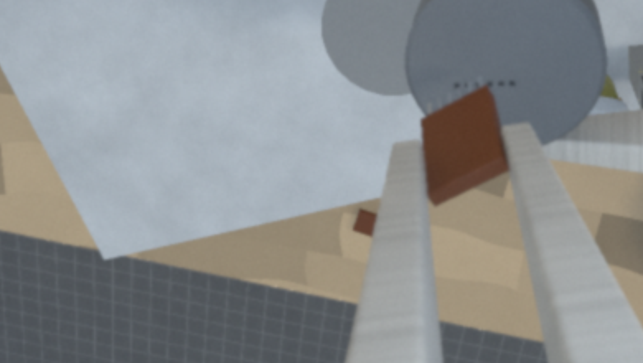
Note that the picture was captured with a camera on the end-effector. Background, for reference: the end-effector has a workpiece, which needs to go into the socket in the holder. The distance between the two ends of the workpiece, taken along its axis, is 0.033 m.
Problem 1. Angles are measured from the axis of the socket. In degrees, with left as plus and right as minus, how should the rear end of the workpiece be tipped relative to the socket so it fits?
+9°
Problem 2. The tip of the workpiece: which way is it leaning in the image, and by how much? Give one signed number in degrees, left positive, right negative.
9°
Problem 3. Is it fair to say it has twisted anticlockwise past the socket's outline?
Yes
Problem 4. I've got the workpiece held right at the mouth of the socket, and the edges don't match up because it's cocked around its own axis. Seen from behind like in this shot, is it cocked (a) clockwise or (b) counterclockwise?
b
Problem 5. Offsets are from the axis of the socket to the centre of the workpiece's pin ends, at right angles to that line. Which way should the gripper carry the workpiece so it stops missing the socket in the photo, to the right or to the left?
It should carry it to the right.
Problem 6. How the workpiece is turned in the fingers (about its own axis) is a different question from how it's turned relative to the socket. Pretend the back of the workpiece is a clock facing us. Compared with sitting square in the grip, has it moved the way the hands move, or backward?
It has moved backward, 22°.
